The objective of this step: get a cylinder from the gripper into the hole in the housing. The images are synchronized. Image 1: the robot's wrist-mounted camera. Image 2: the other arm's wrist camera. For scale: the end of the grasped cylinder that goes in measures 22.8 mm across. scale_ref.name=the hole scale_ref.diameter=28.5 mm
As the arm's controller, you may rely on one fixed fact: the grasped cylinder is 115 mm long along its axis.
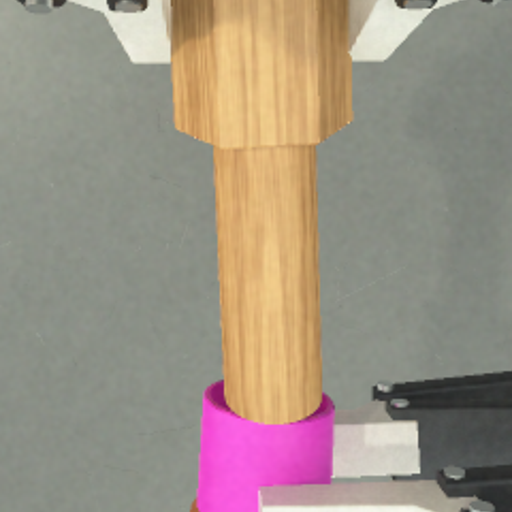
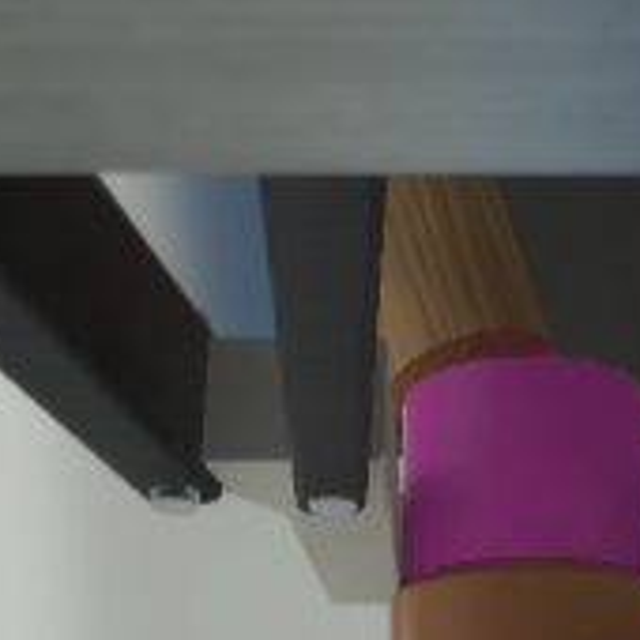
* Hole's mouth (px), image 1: (268, 396)
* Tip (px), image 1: (273, 392)
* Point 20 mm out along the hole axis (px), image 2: (523, 263)
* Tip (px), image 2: (470, 378)
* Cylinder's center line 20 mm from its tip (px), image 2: (430, 253)
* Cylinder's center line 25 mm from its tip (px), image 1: (269, 291)
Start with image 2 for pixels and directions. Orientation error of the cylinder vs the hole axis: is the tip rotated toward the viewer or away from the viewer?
Toward
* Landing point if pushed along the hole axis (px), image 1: (272, 407)
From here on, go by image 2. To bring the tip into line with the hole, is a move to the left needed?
No
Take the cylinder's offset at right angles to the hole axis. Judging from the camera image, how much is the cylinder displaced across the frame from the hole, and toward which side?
7.1 mm toward the left
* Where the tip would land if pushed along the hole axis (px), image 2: (470, 403)
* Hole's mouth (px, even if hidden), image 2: (525, 403)
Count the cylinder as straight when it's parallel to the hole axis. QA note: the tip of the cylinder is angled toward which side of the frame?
Right
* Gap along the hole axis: 3.4 mm
